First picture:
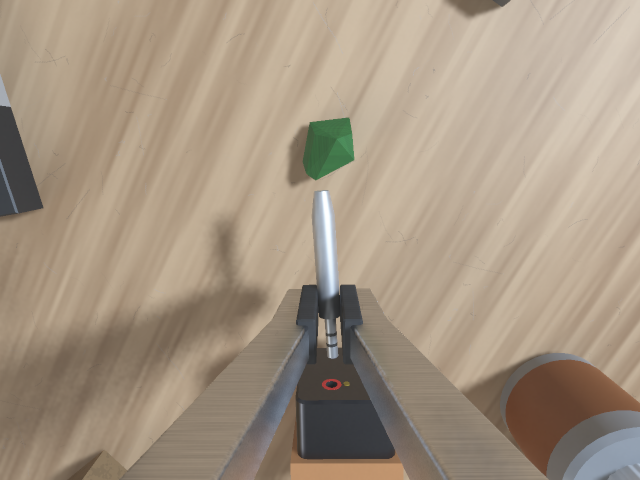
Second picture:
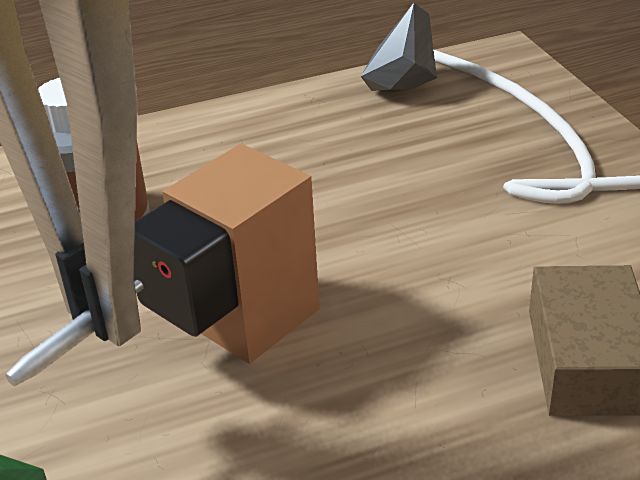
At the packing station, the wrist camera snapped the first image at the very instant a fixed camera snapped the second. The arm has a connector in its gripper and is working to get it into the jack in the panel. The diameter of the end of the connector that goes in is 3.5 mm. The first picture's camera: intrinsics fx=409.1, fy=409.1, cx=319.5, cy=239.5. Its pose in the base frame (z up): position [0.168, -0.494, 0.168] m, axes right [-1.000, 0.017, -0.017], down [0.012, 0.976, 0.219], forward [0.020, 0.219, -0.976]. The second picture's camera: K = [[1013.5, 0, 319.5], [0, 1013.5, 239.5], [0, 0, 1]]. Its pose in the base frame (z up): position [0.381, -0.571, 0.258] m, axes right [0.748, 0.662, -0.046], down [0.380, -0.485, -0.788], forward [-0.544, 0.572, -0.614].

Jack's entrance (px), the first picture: (331, 384)
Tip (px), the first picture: (332, 357)
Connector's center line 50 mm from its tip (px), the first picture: (321, 197)
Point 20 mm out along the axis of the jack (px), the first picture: (330, 326)
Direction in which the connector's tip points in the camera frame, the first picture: [0.07, 0.98, 0.21]
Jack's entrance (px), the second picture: (164, 269)
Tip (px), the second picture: (140, 283)
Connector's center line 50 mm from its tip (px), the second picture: (15, 376)
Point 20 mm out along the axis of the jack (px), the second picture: (117, 301)
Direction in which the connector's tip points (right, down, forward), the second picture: [0.62, -0.51, 0.59]
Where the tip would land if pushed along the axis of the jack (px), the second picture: (163, 268)
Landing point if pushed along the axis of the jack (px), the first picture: (333, 385)

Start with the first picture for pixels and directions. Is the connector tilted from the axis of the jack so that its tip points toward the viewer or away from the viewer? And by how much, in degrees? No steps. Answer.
Toward, 1 degree

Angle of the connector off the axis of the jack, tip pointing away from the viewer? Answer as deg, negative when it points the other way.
-1

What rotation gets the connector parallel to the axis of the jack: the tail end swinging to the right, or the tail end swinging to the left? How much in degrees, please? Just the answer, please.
Right, 3 degrees

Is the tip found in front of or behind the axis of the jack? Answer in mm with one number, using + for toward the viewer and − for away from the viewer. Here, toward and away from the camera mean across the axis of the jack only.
0

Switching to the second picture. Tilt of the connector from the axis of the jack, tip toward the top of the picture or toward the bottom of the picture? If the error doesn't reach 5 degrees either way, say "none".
none

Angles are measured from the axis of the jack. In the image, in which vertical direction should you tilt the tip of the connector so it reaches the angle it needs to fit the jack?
Down

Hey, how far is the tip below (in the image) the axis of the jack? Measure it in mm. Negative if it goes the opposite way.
-1
